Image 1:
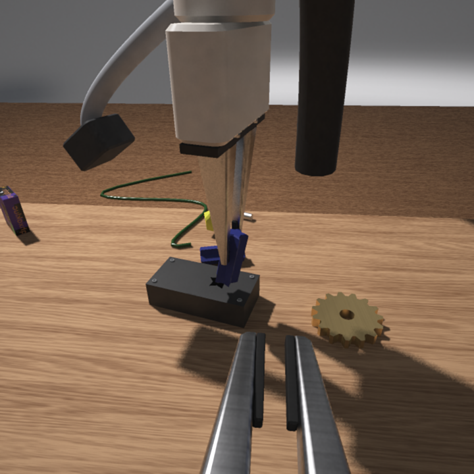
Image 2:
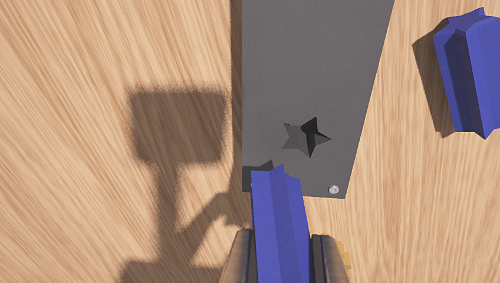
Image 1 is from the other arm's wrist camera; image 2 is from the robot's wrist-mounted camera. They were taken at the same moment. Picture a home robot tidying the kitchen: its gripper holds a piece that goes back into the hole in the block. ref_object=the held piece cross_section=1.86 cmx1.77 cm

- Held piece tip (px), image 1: (225, 280)
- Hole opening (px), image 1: (219, 281)
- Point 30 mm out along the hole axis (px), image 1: (217, 252)
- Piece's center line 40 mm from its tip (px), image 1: (235, 237)
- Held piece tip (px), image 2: (272, 178)
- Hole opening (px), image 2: (304, 137)
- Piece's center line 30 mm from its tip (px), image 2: (281, 258)
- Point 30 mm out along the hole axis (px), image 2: (308, 197)
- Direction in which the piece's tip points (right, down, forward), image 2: [-0.05, -0.73, 0.68]
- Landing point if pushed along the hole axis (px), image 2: (273, 157)
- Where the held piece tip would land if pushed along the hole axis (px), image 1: (225, 291)
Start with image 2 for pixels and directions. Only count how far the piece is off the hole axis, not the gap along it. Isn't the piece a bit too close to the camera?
No
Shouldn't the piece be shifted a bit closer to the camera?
Yes
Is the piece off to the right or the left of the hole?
It's off to the left.
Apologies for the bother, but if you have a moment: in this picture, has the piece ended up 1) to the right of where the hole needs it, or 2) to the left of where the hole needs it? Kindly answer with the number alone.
2
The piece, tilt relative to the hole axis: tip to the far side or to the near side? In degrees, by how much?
Near side, 11 deg
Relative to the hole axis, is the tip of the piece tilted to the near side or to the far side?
Near side
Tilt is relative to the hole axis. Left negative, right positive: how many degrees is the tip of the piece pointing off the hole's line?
-7°
